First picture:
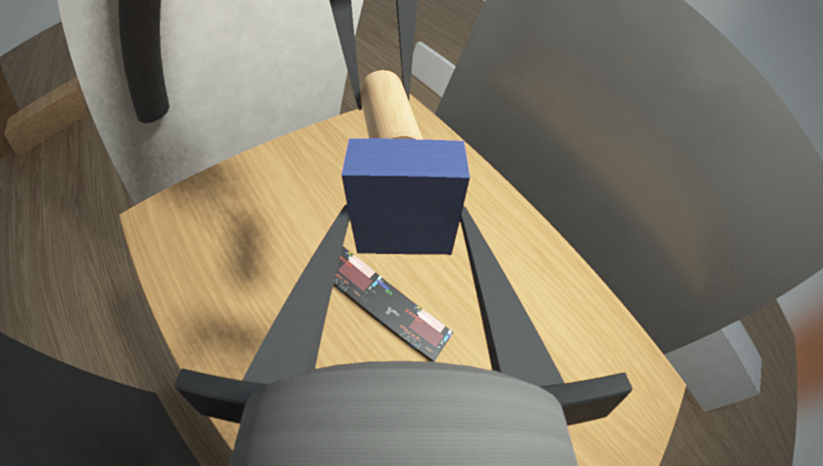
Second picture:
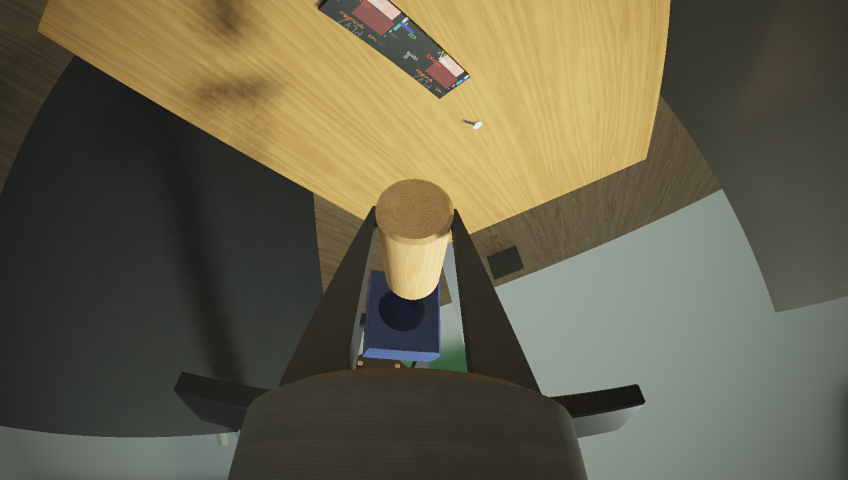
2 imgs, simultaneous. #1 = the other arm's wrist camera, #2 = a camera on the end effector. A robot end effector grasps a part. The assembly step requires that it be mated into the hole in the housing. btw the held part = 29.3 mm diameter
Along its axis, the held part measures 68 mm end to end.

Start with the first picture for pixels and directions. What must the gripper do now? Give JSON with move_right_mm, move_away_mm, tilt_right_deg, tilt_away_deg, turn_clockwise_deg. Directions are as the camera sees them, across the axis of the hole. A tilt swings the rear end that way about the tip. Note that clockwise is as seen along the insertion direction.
{"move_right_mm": 1.2, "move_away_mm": -9.2, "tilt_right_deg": 13, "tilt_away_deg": 3, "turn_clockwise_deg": 0}

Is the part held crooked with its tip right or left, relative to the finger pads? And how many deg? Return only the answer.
0°
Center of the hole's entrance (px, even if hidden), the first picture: [400, 184]
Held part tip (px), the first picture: [399, 153]
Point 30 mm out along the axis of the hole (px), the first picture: [402, 143]
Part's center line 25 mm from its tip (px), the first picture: [391, 125]
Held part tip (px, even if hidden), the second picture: [412, 274]
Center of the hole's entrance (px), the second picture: [402, 308]
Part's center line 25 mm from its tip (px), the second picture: [412, 256]
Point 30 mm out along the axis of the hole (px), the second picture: [413, 291]
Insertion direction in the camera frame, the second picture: [-0.29, 0.49, 0.82]
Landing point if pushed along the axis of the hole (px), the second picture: [400, 294]
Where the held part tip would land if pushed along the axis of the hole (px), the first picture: [397, 197]

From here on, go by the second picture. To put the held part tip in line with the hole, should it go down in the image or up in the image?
Down

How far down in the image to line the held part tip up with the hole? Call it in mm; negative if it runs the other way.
9.1

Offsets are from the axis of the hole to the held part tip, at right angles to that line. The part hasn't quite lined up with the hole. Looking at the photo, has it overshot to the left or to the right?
It has overshot to the left.

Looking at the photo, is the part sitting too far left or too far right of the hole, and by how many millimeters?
Too far left, 1.5 mm

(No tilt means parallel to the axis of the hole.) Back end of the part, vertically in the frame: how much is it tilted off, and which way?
3°, down

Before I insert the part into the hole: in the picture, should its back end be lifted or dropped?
Lifted
